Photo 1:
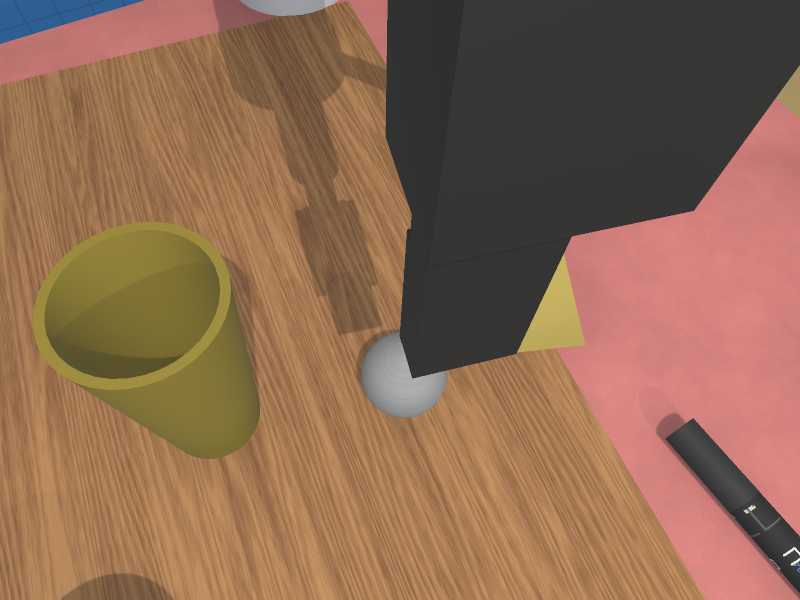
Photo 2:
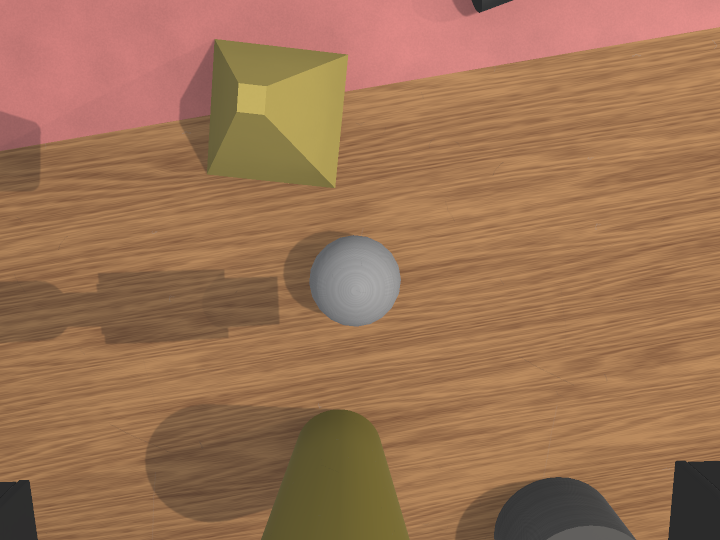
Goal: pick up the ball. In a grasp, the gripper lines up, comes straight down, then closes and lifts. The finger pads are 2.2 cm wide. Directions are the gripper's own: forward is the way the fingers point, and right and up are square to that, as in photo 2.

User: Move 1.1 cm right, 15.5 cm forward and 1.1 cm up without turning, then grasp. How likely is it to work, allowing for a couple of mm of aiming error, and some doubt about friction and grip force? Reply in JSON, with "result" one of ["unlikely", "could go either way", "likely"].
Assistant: {"result": "likely"}

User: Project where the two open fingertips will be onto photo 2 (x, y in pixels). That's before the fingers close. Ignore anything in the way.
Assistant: (250, 282) and (498, 276)

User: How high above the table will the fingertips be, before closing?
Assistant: 2.2 cm

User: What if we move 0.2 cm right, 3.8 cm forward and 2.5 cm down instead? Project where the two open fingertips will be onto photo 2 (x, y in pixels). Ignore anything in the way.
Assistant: (142, 526) and (583, 512)
